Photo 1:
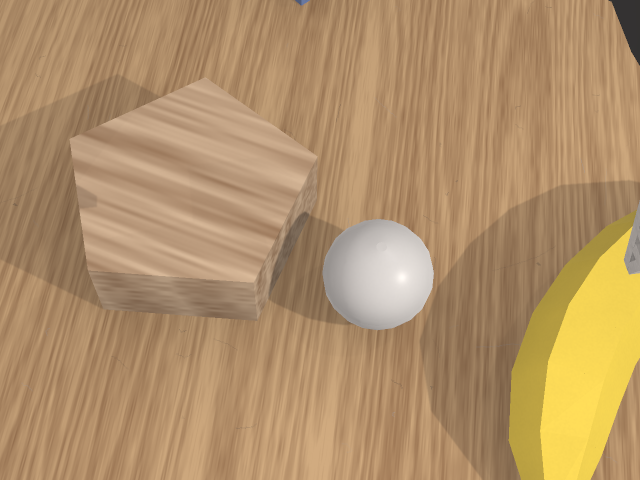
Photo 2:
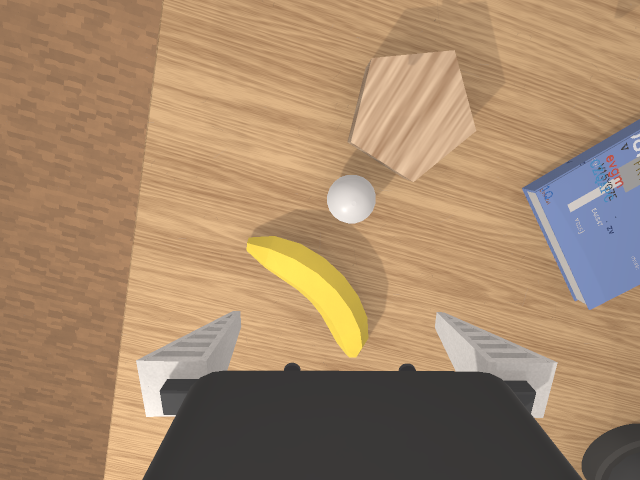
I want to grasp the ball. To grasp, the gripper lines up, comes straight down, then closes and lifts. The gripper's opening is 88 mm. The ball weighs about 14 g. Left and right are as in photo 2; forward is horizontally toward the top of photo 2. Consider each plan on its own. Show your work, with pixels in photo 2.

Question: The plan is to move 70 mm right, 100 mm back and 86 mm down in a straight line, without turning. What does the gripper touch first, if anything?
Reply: Path of the gripper's tip: (338, 319) to (417, 373)
Height above the table: 124 mm to 38 mm
Nothing is in the way.
Answer: Nothing

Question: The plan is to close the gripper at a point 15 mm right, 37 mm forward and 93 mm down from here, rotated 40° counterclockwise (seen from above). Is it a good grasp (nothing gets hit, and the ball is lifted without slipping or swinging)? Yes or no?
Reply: Open fingertips: (303, 240) and (404, 160)
Their height above the table: 31 mm
Way in: clear.
The fingers overlap it by 5 mm from their tips.
They meet a corner or a slope.
That's too steep for friction to hold.
Answer: No

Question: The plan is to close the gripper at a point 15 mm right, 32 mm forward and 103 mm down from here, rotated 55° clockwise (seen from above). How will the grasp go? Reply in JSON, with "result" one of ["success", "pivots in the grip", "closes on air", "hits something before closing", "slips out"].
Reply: Open fingertips: (317, 155) and (382, 254)
Their height above the table: 21 mm
Way in: clear.
The fingers overlap it by 14 mm from their tips.
Width at the pads: 34 mm
Once gripped, the pads press on it about 10° from head-on.
Weight: about 14 g
Center of mass: (351, 199), 3 mm horizontally from the middle of where it's gripped
The pads can hold that.
Answer: {"result": "success"}

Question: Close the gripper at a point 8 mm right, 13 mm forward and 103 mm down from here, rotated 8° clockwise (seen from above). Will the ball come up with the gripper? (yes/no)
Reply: Open fingertips: (281, 222) and (398, 240)
Their height above the table: 21 mm
Way in: clear.
Between the pads: nothing. They close 3 mm to the side of it.
Answer: no

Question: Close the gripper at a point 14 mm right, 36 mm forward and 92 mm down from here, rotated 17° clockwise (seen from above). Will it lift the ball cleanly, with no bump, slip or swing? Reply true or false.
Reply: Open fingertips: (290, 184) and (410, 222)
Their height above the table: 32 mm
Way in: clear.
The fingers overlap it by 4 mm from their tips.
They meet a corner or a slope.
That's too steep for friction to hold.
Answer: false

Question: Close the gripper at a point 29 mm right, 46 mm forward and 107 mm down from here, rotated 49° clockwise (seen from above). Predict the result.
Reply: Open fingertips: (331, 138) and (405, 230)
Their height above the table: 17 mm
Way in: clear.
The fingers overlap it by 13 mm from their tips.
They meet a corner or a slope.
That's too steep for friction to hold.
Answer: It slips out as the fingers close.
